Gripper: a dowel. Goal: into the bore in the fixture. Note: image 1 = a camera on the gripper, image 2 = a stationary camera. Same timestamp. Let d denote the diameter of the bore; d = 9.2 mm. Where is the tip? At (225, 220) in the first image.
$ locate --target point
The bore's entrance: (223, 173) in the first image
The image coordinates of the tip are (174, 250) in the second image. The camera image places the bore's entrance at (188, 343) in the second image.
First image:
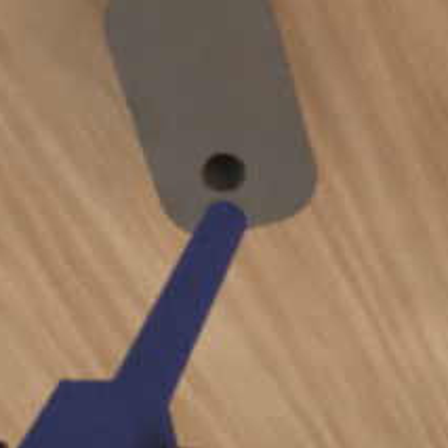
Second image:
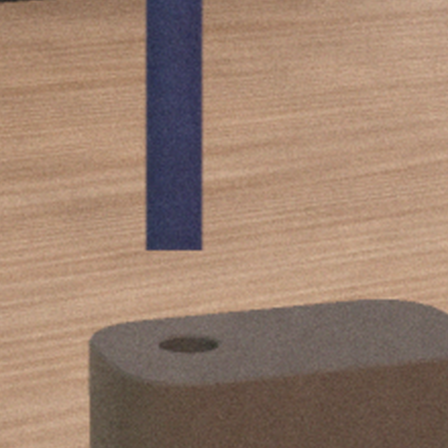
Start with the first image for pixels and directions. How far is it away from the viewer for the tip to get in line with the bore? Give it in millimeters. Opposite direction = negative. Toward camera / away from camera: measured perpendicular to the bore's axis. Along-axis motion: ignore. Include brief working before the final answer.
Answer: The first image: tip at (225, 220), bore at (223, 173)
The second image: tip at (174, 250), bore at (188, 343)
Let g be the gap along the axis, d the offset away from the first image's camera, and s the offset to the right in the first image
s ≈ 0.1 mm
In the first image it looks 8.9 mm out along the axis: 0.46 g + 0.89 d = 8.9
In the second image it looks 14.1 mm out along the axis: 0.96 g - 0.03 d - 0.29 s = 14.1
Solving: g = 14.8 mm, d = 2.4 mm
Answer: -2.4
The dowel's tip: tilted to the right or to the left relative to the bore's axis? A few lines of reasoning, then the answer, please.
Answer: Tip at (225, 220)
50 mm back along its center line: (139, 395)
If it were straight, that would be at (233, 411)
The difference has a component of 93.9 px to the left
At about 7.19 px/mm, that's 93.9 / 7.19 = 13.1 mm
Its rear end leans asin(13.1 / 50) = 15° that way, so its tip points to the right
Answer: Right
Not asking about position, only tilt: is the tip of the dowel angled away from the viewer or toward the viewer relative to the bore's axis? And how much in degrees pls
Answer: Away, 1 degree
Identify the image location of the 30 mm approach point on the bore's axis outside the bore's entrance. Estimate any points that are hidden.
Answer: (226, 254)
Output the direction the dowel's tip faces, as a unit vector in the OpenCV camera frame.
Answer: [0.31, -0.27, 0.91]
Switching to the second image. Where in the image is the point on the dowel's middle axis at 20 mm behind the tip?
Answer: (174, 118)
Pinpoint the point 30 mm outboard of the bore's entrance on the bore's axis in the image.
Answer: (189, 151)
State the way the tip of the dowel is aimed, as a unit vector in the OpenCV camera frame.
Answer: [0.00, 1.00, 0.04]
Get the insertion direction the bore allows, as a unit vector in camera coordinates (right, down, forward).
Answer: [0.01, 0.95, 0.30]
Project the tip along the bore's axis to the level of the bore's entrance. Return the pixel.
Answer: (173, 343)
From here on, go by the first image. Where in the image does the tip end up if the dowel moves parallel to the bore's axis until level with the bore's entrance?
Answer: (223, 183)
